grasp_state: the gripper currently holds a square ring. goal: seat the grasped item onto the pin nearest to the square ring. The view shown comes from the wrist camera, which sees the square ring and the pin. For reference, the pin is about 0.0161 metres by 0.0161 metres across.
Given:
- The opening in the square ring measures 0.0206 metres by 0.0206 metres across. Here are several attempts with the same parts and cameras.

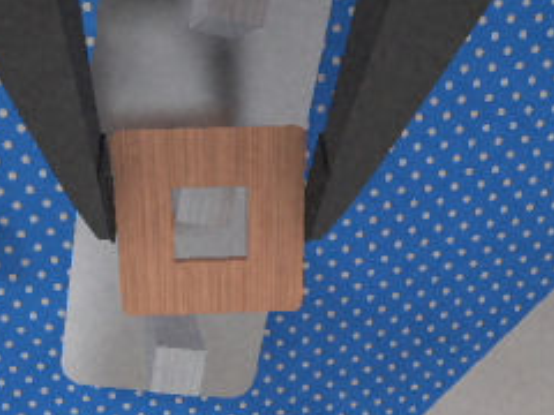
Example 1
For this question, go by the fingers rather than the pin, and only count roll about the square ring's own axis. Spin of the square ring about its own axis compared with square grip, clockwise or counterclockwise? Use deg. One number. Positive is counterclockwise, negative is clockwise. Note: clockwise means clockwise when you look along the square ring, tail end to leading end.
2
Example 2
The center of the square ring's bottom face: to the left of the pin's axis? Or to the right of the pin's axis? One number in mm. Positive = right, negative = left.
-0.5
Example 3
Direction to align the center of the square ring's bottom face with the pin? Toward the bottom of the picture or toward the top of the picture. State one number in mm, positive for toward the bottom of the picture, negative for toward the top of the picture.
-5.2
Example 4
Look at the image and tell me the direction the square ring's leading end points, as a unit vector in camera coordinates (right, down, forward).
[0.00, -0.31, 0.95]

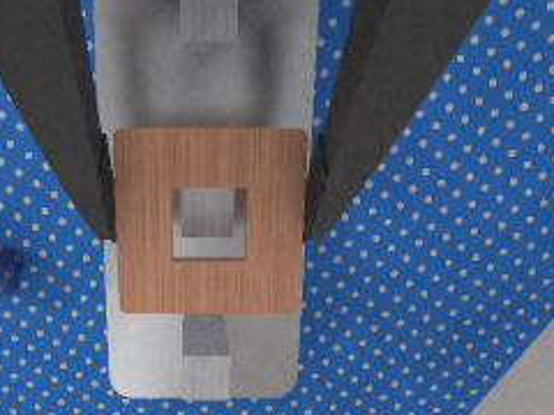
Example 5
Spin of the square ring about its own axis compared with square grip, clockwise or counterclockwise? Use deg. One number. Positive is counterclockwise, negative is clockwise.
0
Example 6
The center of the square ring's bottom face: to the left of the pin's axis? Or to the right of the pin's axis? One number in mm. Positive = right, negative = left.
0.0
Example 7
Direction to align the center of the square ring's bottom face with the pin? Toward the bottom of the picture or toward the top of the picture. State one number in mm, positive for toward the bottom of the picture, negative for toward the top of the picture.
0.0
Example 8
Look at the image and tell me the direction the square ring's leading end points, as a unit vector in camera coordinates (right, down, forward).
[0.00, -0.31, 0.95]

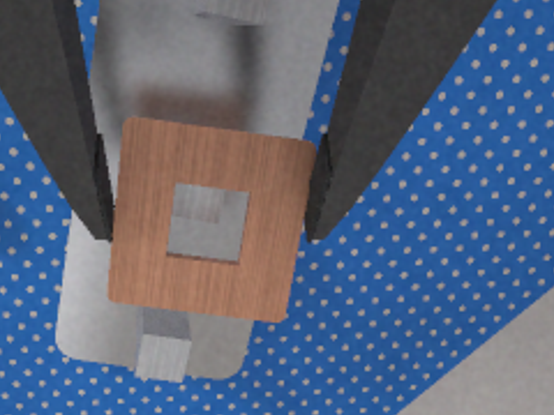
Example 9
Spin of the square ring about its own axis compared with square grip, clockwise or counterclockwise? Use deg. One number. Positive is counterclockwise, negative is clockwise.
-8
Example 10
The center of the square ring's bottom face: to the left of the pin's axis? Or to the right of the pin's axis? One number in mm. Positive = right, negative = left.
0.2
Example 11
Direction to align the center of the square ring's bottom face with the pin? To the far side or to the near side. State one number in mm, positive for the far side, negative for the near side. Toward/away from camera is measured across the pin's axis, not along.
-5.6
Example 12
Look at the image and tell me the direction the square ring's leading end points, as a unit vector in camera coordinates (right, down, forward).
[0.00, -0.31, 0.95]

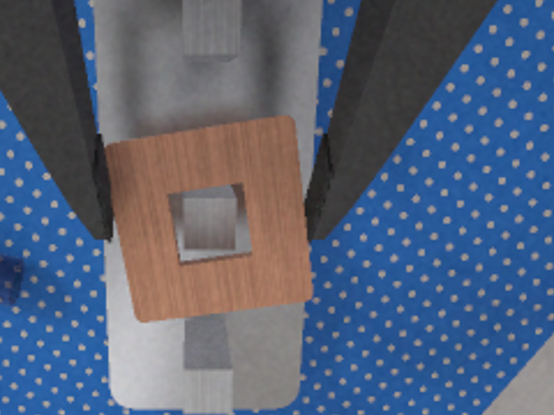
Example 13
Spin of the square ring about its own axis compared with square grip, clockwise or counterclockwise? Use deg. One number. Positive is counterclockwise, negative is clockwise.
9
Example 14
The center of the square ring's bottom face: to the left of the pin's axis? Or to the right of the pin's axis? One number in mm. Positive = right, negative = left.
0.0
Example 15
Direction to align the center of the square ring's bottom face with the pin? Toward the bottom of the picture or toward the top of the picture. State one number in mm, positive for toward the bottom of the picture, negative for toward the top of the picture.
3.5
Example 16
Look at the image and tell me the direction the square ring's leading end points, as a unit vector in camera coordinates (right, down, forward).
[0.05, -0.32, 0.95]

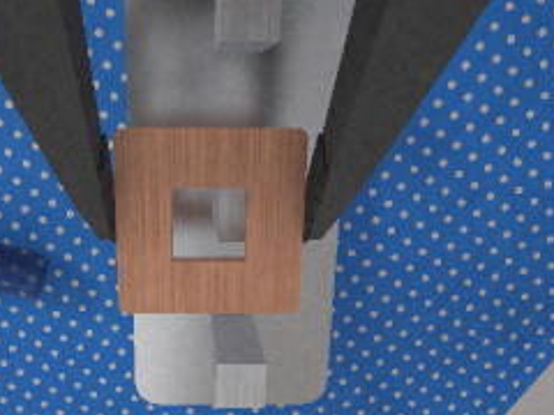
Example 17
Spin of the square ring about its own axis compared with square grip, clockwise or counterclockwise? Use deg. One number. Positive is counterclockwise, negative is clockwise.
0
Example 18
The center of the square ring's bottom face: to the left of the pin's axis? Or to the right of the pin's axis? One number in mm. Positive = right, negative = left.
-11.3
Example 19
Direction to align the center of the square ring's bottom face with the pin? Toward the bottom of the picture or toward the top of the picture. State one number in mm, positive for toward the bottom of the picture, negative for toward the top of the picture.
0.3
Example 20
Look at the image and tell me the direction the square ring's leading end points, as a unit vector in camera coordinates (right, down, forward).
[0.00, -0.30, 0.95]
